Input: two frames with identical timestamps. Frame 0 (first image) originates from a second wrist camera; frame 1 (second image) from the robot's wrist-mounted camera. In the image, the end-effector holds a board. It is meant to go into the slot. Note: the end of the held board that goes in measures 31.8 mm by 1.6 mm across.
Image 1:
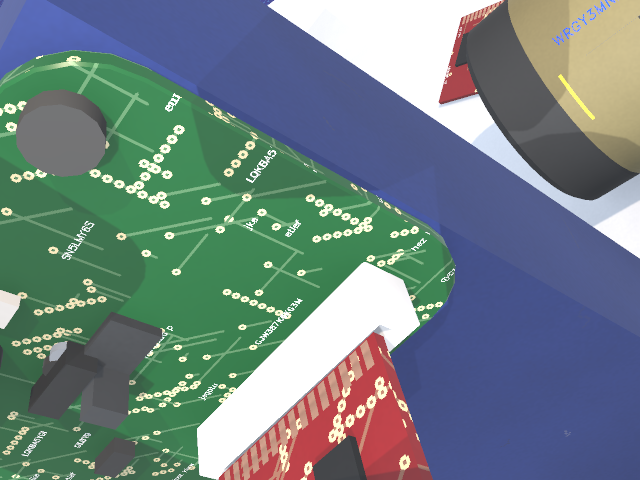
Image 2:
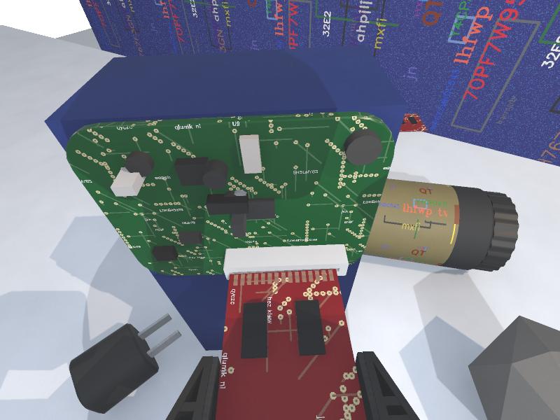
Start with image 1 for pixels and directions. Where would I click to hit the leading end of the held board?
(294, 410)
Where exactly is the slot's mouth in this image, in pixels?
(301, 404)
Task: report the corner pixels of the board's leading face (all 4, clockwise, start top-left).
(218, 476), (372, 330), (382, 335), (228, 478)
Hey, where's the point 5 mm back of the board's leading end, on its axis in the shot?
(301, 445)
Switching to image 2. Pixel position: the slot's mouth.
(285, 271)
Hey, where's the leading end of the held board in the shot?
(282, 272)
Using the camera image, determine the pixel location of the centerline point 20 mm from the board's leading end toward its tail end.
(286, 342)
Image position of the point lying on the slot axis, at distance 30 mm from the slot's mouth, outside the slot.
(290, 386)
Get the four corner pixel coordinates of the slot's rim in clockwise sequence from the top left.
(232, 272), (339, 268), (338, 271), (233, 275)
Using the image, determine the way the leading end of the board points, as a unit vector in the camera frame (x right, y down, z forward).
[-0.04, -0.72, 0.69]
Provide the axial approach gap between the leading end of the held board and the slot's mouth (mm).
0.4
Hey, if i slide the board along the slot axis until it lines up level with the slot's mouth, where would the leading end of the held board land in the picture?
(282, 271)
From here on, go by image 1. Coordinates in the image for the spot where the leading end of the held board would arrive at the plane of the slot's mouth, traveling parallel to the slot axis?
(294, 408)
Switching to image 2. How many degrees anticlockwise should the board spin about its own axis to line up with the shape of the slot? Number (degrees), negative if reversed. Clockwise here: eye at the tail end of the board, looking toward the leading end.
0
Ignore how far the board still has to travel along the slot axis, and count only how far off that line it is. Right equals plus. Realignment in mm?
0.9 mm
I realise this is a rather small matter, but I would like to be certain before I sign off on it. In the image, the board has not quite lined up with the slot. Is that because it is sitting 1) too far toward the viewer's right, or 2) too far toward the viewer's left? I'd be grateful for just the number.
2
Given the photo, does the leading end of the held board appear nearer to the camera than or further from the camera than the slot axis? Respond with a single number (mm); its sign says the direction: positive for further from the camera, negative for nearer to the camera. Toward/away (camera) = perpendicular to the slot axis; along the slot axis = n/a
-0.5
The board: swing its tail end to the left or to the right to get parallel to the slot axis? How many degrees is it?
1° left
